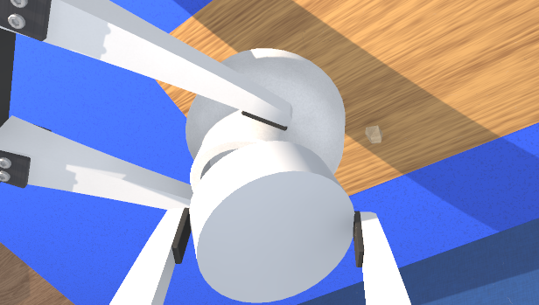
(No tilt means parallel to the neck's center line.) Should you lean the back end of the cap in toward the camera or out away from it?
away
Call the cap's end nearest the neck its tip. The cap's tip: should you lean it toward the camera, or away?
toward
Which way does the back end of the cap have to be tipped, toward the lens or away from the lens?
Away from the lens
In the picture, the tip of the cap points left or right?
left
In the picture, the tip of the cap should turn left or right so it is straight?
right
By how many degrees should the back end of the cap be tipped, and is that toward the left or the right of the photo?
22°, toward the left.
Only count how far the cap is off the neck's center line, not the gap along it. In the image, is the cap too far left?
No
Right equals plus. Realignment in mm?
-7.4 mm
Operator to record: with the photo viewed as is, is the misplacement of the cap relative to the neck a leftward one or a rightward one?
Rightward
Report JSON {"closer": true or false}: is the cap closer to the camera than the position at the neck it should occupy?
{"closer": true}
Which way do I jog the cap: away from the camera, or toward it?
away
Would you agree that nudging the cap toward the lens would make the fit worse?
Yes
